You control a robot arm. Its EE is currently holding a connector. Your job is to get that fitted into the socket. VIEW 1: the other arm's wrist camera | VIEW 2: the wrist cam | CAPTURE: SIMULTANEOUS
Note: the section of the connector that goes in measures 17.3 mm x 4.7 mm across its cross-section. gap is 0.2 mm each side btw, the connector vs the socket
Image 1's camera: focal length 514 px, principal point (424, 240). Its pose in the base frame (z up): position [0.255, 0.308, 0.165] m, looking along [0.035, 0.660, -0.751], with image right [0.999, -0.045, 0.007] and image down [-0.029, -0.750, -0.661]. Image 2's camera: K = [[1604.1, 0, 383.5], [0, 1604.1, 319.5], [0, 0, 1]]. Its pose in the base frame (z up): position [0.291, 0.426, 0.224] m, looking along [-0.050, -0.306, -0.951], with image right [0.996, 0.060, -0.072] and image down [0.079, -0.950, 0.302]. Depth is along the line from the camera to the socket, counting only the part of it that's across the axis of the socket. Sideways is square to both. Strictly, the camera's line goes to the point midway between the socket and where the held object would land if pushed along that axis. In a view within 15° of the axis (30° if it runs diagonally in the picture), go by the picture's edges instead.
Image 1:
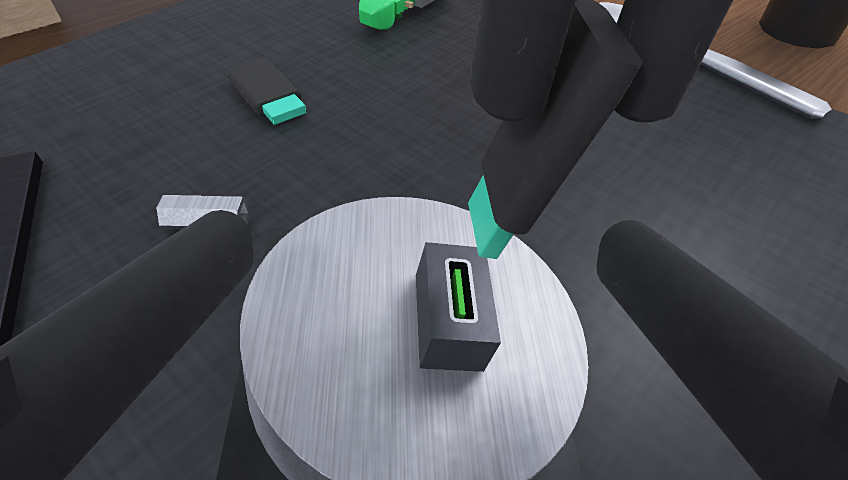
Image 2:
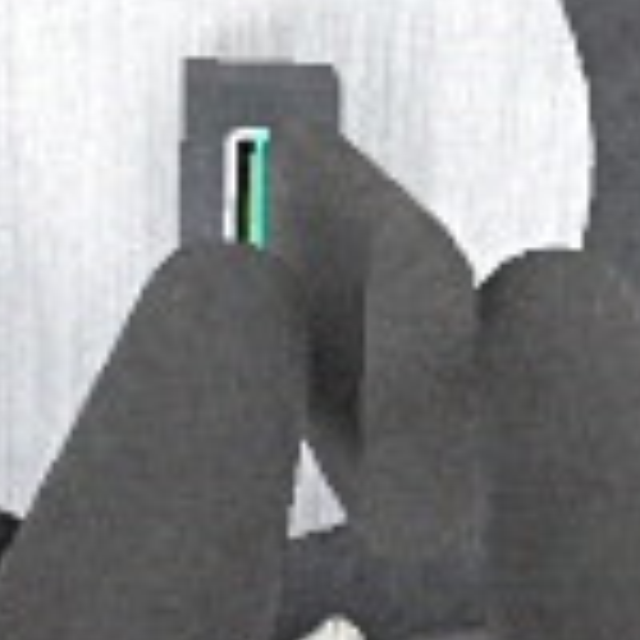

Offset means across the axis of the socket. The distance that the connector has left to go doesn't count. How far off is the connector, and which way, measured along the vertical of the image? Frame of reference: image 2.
4.5 mm toward the top

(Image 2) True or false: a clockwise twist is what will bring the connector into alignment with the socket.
True

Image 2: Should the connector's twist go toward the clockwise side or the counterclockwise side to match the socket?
clockwise

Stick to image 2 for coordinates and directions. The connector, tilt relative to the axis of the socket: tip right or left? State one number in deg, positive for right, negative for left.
-8

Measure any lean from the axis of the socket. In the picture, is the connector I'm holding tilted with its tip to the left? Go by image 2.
Yes
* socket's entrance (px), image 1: (460, 289)
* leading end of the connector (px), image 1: (481, 229)
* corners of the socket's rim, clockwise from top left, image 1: (448, 260), (467, 262), (474, 319), (454, 318)
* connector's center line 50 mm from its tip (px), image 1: (602, 29)
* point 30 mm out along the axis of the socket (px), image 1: (496, 204)
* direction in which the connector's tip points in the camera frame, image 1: [-0.32, 0.64, 0.70]
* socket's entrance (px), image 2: (258, 220)
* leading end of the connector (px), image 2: (278, 219)
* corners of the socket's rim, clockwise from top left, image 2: (237, 137), (285, 139), (278, 300), (231, 299)
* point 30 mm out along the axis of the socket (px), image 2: (271, 306)
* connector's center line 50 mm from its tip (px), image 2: (416, 404)
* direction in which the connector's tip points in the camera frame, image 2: [-0.24, -0.30, 0.92]
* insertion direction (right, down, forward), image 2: [-0.11, -0.31, 0.94]
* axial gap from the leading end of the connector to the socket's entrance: 17.2 mm
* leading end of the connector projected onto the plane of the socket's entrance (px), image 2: (270, 178)
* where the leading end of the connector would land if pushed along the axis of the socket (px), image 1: (463, 274)

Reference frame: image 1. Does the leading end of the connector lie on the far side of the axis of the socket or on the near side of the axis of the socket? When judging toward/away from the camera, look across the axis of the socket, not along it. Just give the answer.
far side

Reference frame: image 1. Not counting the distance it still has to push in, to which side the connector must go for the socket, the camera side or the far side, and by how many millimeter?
To the camera side, 4.7 mm.
